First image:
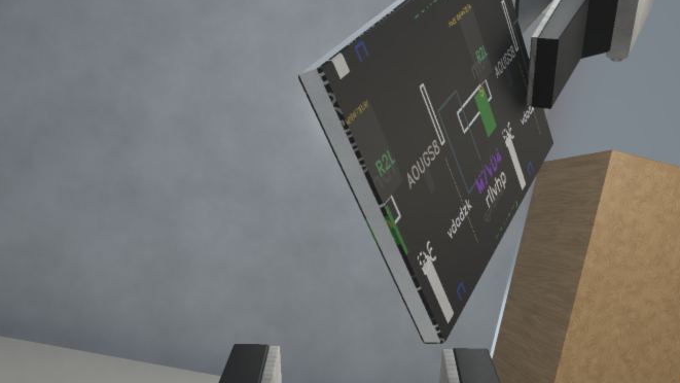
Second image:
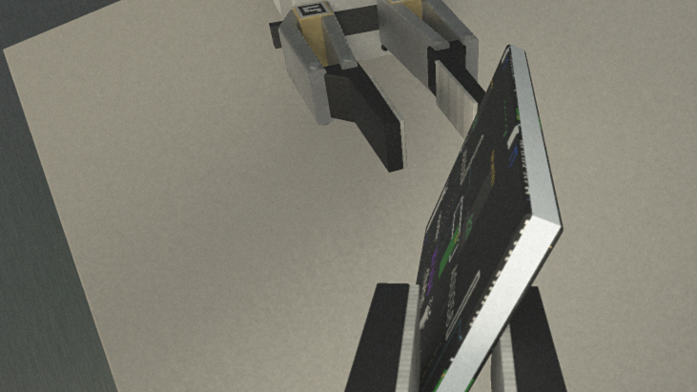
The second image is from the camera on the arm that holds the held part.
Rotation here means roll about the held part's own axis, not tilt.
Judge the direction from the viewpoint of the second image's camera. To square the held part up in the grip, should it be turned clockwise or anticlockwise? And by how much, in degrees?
21.0° anticlockwise
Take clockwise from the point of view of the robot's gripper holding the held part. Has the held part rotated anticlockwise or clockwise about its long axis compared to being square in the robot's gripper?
Clockwise
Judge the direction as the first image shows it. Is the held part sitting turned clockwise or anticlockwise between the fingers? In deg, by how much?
21.0° anticlockwise
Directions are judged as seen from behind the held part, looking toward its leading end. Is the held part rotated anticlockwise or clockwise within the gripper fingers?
Clockwise
